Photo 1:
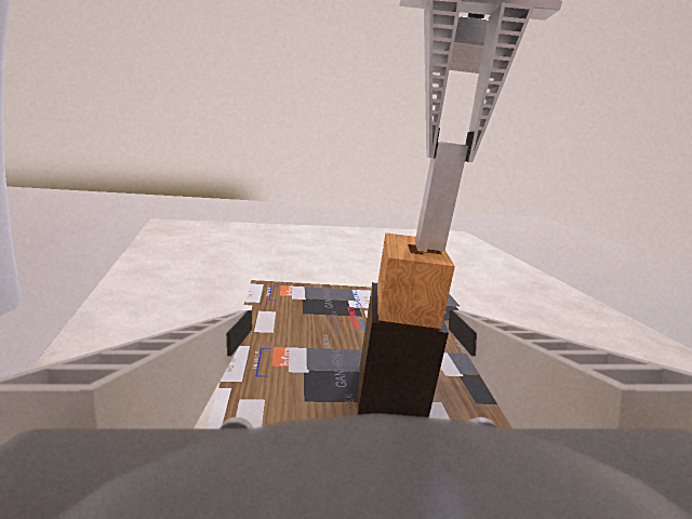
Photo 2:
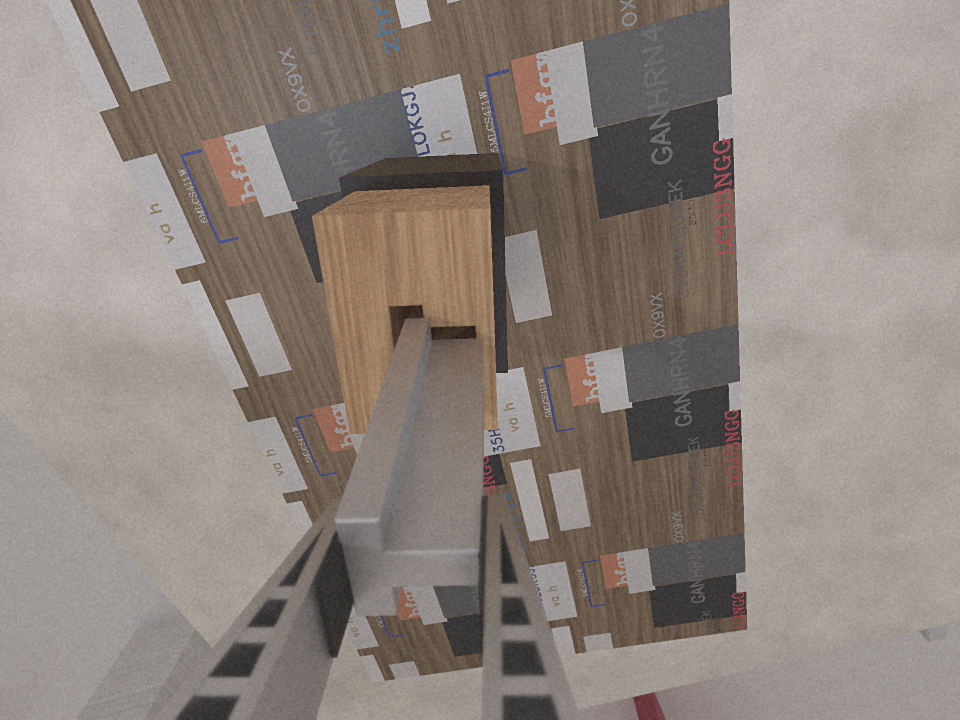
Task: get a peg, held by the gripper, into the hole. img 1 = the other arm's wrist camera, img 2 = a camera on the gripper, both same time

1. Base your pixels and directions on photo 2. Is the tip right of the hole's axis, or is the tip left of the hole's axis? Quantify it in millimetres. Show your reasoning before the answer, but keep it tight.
Tip at (446, 351), hole at (434, 344)
Gap along the axis ≈ 2.6 mm
Pushed straight in, it lands at (447, 348)
Its miss has a component of 12.8 px right
Scale that way ≈ 3.16 px/mm
Offset = 12.8 / 3.16 = 4.1 mm
So: Right, 4.1 mm
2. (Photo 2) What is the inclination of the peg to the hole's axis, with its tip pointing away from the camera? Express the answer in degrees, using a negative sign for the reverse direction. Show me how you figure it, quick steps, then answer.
If it were straight, the peg would be seen about 24° from end-on
It's seen about 27° from end-on
Its tail end leans 27 - 24 = 3° away from the camera, so its tip points toward the camera
So: -3
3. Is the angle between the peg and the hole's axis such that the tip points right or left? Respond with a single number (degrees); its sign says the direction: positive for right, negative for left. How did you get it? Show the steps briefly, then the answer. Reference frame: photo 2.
Tip at (446, 351)
50 mm back along its center line: (432, 447)
If it were straight, that would be at (431, 440)
The difference has a component of 2.1 px right
At about 4.39 px/mm, that's 2.1 / 4.39 = 0.5 mm
Its tail end leans asin(0.5 / 50) = 1° that way, so its tip points left
So: -1
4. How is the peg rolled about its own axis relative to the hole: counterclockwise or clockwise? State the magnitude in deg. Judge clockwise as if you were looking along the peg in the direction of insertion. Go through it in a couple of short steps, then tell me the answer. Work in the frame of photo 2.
Across its tip, its midline runs from (411, 352) to (482, 350)
Matched to the hole, that would run from (411, 352) to (482, 350)
So it's rolled about 0°
So: 0 degrees
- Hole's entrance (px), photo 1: (424, 250)
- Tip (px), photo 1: (430, 248)
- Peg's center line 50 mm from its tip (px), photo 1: (442, 189)
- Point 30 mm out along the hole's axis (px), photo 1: (431, 215)
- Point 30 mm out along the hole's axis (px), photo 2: (424, 389)
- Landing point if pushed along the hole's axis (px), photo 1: (429, 251)
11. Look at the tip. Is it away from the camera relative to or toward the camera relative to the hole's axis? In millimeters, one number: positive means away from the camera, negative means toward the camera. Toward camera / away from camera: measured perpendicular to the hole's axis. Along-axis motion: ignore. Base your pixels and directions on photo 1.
-0.5
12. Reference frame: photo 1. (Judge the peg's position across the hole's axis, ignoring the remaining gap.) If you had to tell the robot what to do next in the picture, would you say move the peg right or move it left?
I'd say move it left.
